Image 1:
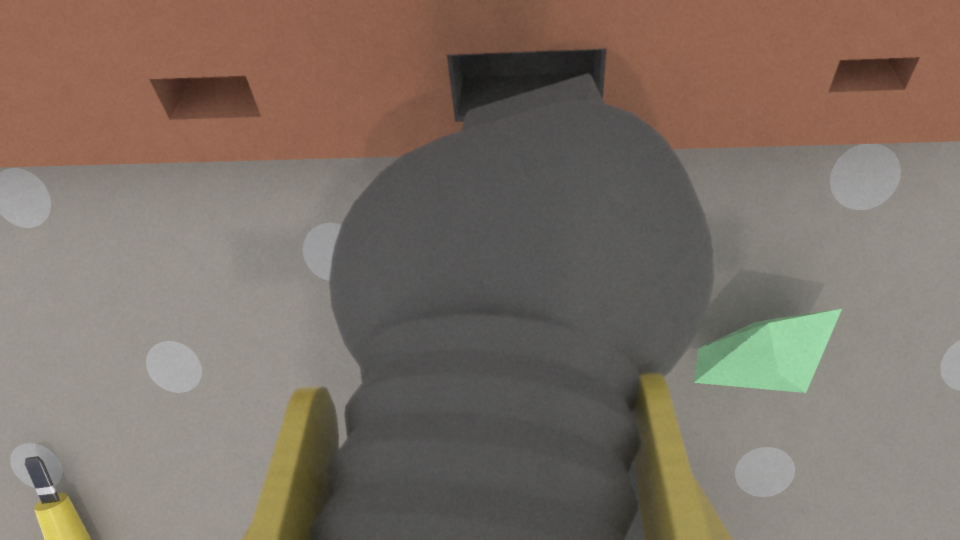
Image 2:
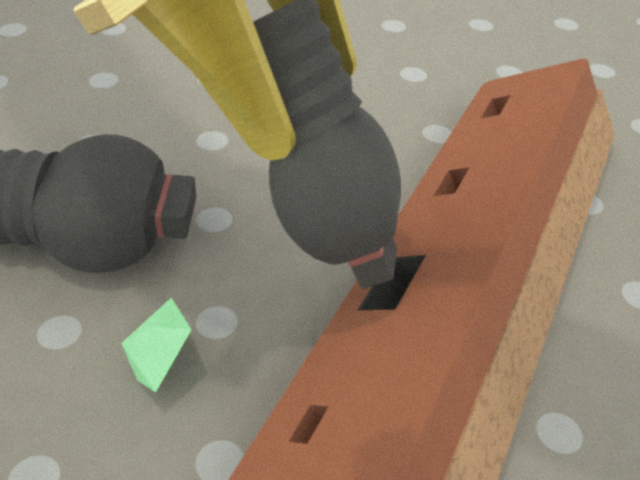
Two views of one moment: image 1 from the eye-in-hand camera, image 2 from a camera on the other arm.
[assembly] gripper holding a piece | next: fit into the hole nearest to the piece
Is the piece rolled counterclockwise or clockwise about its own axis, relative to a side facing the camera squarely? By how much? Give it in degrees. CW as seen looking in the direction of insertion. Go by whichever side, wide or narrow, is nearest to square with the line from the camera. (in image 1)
Counterclockwise, 32 degrees

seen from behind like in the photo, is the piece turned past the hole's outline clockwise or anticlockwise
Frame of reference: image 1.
anticlockwise

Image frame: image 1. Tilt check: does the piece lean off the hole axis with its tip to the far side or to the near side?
Near side

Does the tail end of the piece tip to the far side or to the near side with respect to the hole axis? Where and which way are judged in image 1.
Far side

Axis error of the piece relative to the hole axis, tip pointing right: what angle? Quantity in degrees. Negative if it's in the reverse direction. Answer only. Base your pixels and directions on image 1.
7

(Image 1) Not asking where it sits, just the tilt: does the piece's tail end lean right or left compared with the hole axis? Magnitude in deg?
Left, 7 degrees

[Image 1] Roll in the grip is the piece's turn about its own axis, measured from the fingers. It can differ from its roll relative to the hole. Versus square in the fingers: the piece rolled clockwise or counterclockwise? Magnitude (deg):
Counterclockwise, 25 degrees

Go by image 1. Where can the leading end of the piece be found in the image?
(539, 113)

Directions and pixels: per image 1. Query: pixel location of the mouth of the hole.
(526, 87)

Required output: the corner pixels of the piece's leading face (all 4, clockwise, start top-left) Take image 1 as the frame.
(470, 109), (588, 73), (610, 117), (496, 148)

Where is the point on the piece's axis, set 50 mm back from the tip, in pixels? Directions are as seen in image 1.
(490, 409)

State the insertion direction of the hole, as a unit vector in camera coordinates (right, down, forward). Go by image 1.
[0.04, -0.77, 0.64]

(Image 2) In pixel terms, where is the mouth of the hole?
(392, 282)

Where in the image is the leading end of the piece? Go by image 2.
(380, 268)

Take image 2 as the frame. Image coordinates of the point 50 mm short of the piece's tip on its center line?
(306, 112)

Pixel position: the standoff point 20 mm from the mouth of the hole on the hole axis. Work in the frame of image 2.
(365, 228)

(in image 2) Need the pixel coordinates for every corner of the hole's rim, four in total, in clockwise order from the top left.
(390, 258), (424, 256), (394, 308), (359, 309)

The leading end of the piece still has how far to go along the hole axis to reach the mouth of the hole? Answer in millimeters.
6.8 mm

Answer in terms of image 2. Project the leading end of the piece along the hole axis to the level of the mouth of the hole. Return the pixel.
(389, 286)

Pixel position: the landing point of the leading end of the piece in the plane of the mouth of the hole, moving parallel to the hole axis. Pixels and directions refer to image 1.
(538, 87)

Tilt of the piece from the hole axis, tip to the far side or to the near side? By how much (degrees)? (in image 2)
Near side, 8 degrees

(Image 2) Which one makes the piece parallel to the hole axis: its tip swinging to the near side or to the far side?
Far side
